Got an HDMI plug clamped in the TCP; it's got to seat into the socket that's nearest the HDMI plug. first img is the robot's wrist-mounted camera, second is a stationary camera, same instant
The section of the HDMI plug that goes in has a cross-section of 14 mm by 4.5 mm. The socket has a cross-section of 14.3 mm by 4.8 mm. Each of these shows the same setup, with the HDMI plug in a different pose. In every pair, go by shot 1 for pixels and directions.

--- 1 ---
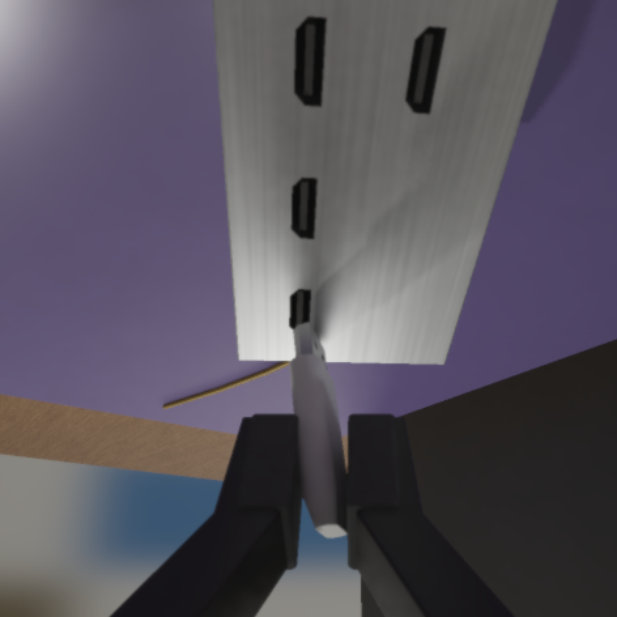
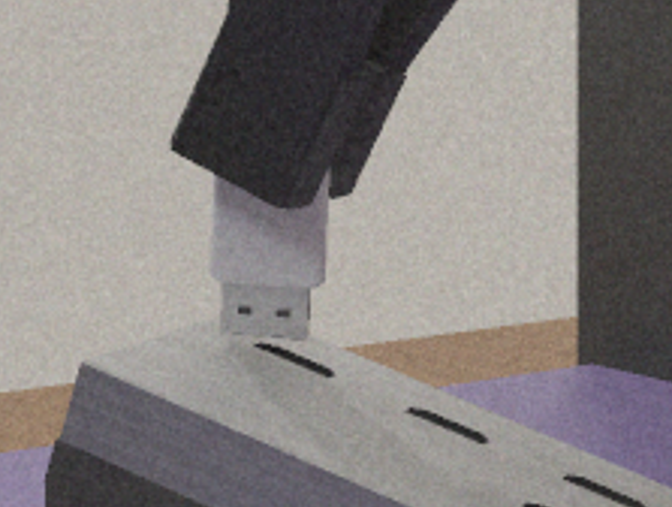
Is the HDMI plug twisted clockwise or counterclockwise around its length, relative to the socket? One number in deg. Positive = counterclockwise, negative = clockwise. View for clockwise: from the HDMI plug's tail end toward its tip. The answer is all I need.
19
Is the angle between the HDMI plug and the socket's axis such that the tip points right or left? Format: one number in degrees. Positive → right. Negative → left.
-6
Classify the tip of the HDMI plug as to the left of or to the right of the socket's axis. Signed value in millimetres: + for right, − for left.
2
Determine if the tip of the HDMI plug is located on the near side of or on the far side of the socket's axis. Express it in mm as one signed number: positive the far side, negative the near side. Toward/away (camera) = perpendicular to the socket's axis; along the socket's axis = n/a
6
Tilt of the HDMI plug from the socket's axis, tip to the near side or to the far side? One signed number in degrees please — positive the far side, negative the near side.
-12
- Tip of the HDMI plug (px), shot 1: [308, 338]
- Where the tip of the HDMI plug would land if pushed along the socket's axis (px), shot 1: [308, 329]

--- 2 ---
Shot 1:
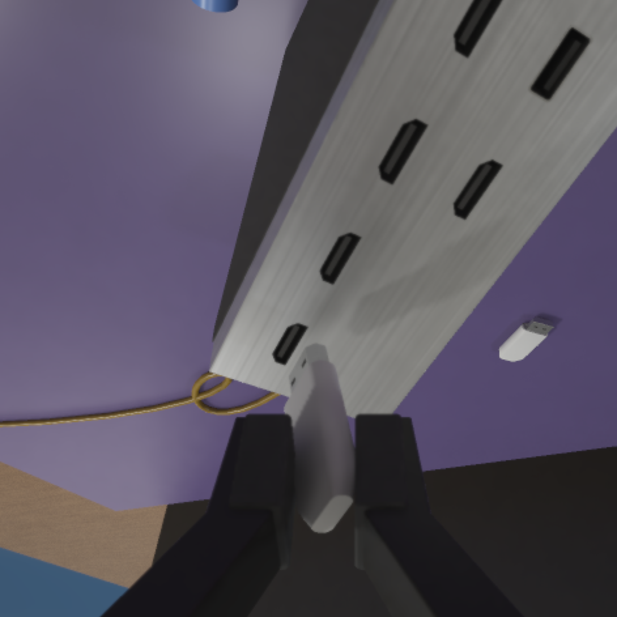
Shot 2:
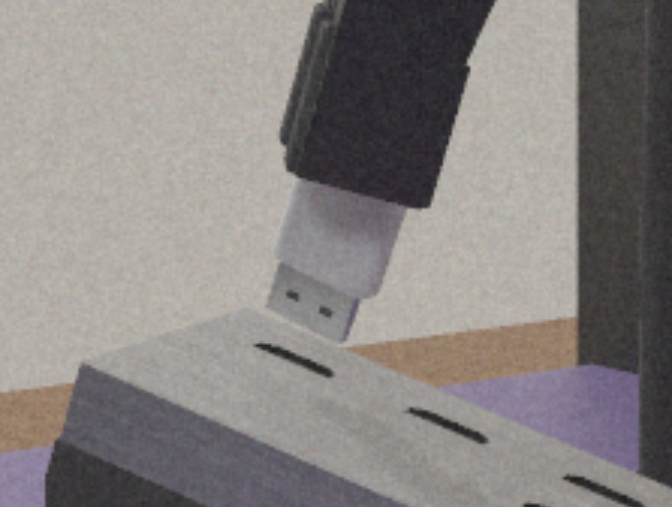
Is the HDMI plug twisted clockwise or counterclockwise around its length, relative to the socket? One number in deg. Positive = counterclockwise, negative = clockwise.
0
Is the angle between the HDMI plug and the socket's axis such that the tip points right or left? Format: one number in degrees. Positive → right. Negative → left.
-6
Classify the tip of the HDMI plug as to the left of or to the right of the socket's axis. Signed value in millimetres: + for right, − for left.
4
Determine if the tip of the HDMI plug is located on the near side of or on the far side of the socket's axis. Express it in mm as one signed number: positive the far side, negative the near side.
0
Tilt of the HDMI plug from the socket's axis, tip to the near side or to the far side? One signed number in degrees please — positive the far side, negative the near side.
1
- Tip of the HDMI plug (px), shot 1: [304, 363]
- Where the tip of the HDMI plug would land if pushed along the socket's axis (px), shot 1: [304, 343]

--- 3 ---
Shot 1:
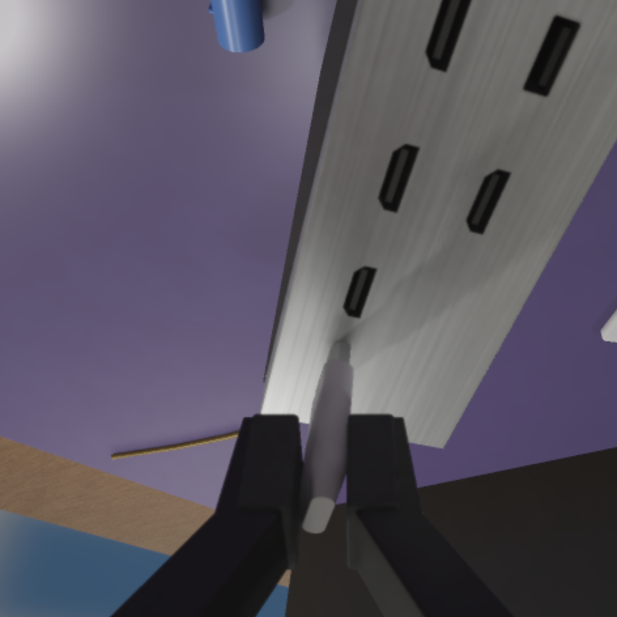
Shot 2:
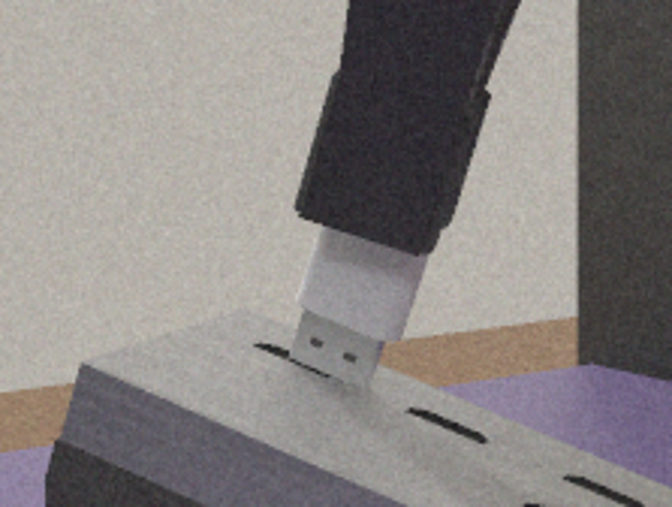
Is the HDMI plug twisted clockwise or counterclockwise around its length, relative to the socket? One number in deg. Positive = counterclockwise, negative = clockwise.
0
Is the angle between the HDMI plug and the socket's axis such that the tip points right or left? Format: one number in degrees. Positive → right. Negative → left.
3
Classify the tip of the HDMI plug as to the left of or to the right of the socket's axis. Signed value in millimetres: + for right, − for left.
1
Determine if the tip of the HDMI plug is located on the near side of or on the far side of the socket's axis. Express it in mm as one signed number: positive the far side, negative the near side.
-6
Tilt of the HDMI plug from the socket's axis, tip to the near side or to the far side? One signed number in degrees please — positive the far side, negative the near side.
1
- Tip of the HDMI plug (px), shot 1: [335, 362]
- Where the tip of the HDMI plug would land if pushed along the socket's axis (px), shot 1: [335, 361]

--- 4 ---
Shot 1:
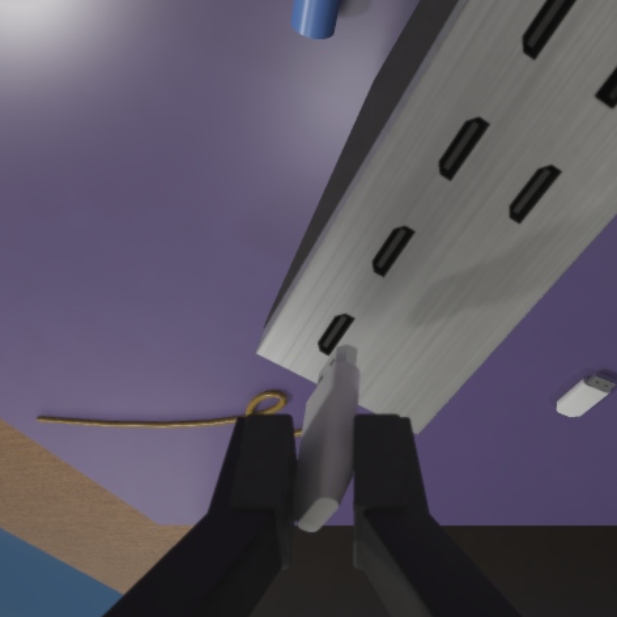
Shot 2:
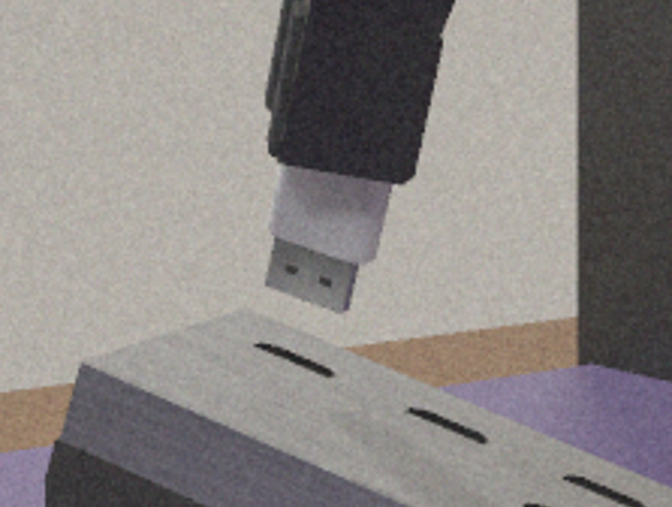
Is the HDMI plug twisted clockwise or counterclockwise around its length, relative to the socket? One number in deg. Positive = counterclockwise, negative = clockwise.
1
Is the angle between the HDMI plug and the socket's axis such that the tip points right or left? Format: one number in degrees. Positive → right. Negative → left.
-3
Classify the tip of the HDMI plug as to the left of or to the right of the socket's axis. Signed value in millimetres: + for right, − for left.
2
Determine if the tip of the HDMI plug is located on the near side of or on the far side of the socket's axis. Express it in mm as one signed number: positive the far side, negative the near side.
1
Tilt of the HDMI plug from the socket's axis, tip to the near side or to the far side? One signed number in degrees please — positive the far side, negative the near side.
-4
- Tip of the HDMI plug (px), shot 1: [336, 363]
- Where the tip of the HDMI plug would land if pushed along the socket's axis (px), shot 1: [340, 337]
